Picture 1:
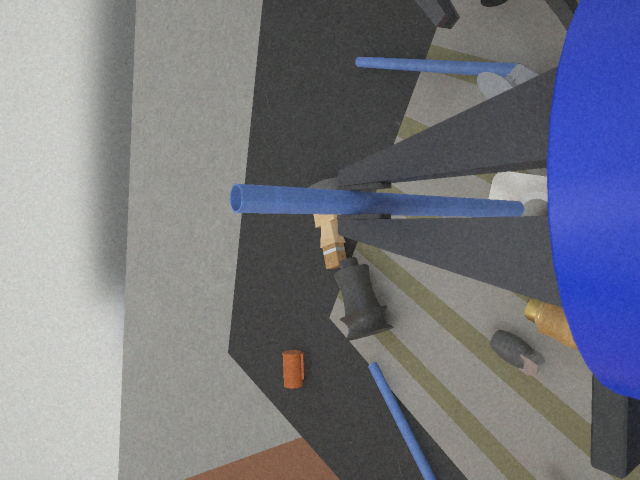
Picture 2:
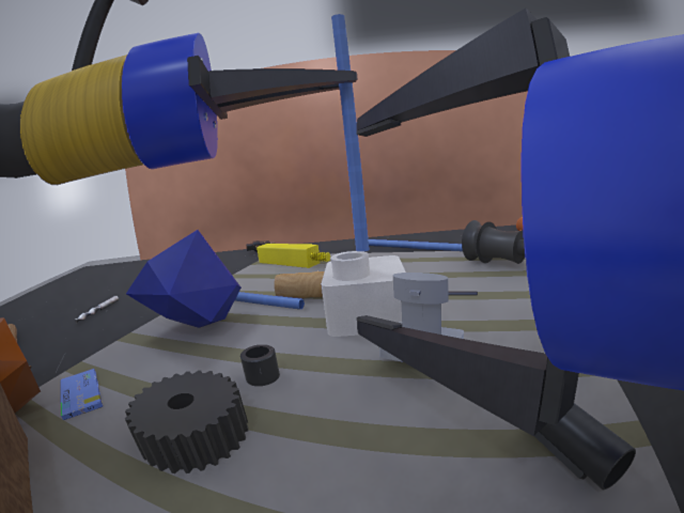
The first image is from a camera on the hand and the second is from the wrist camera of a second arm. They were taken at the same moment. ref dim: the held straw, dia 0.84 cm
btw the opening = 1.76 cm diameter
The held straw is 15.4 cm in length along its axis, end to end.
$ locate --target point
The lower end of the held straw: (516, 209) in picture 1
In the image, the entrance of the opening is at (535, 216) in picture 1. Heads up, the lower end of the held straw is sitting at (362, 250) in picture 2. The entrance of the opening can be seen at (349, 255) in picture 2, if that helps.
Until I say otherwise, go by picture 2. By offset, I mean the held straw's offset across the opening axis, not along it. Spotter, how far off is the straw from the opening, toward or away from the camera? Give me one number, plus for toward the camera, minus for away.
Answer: +2.0 mm
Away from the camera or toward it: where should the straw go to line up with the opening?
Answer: Away from it
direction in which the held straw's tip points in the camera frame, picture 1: [0.80, -0.02, 0.60]
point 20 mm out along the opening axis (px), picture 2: (346, 225)
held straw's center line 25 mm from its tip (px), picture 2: (359, 211)
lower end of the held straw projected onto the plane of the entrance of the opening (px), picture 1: (519, 209)
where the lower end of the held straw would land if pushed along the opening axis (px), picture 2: (363, 255)
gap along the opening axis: 3.5 mm
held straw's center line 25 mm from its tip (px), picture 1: (488, 208)
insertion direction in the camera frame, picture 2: [0.10, 0.97, 0.24]
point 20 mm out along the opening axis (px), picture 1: (514, 216)
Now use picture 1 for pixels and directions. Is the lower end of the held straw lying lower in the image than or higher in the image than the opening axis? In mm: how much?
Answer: 3.3 mm higher
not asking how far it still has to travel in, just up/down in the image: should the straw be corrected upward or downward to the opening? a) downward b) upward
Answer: a
